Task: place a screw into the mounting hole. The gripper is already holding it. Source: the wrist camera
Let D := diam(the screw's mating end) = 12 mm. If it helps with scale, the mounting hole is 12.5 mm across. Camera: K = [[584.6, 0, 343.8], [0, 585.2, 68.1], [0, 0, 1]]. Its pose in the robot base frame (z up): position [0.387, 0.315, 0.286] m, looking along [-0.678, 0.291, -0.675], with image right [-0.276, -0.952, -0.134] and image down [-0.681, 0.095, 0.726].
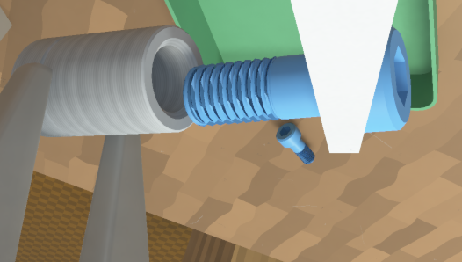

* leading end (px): (198, 95)
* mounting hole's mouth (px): (177, 78)
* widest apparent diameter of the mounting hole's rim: 68 px
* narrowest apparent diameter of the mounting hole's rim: 40 px
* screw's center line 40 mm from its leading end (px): (400, 76)
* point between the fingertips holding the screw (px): (344, 89)
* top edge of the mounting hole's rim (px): (175, 44)
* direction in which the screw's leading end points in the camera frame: [-0.95, 0.10, 0.30]
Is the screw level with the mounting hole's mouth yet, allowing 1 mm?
yes
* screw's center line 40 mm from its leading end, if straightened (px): (400, 83)
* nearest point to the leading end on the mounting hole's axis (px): (178, 78)
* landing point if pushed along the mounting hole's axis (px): (197, 96)
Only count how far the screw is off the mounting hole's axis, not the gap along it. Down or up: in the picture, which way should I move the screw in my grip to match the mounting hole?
up
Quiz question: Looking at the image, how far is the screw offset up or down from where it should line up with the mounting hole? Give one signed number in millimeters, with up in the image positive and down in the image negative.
-4 mm
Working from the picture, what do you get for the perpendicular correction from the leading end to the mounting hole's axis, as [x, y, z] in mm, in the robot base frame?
[6.9, 0.1, 1.6]
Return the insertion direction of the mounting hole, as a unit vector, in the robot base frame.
[0.00, 1.00, -0.04]
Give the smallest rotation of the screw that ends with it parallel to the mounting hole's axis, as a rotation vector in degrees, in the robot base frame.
[-2, 0, 0]
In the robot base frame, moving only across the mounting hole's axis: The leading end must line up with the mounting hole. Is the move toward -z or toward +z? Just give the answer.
+z
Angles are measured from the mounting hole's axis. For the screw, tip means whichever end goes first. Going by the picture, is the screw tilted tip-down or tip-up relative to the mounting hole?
tip-down
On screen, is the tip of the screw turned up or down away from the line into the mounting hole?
down
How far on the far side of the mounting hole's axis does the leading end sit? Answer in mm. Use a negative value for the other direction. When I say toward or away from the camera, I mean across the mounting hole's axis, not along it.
+6
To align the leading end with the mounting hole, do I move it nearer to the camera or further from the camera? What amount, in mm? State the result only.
nearer, 6 mm
